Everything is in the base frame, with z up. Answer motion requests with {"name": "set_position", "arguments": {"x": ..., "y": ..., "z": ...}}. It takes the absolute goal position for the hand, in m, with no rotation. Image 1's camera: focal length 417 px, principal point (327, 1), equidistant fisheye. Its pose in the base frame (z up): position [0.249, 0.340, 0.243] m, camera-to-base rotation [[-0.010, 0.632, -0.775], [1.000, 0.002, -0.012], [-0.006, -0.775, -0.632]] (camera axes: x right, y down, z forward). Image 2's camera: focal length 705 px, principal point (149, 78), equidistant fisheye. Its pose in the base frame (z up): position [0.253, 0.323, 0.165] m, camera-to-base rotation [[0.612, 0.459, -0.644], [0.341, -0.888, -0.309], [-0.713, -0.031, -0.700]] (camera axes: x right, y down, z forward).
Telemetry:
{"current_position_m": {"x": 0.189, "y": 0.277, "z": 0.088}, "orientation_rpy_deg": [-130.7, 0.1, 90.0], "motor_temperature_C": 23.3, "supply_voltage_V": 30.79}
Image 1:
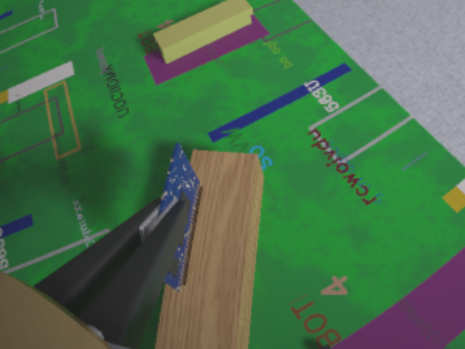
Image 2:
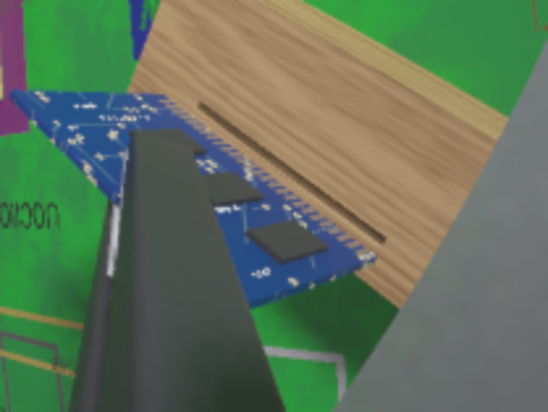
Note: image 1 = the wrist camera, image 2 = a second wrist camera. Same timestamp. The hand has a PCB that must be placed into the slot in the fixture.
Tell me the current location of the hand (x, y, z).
{"x": 0.189, "y": 0.277, "z": 0.088}
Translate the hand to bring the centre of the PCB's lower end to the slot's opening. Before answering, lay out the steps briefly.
Now at {"x": 0.189, "y": 0.277, "z": 0.088}
Move by {"x": -0.008, "y": -0.006, "z": -0.021}
x: 0.189 - 0.008 = 0.181
y: 0.277 - 0.006 = 0.271
z: 0.088 - 0.021 = 0.067
=> {"name": "set_position", "arguments": {"x": 0.181, "y": 0.271, "z": 0.067}}
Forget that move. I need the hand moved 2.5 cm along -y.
{"name": "set_position", "arguments": {"x": 0.189, "y": 0.252, "z": 0.088}}
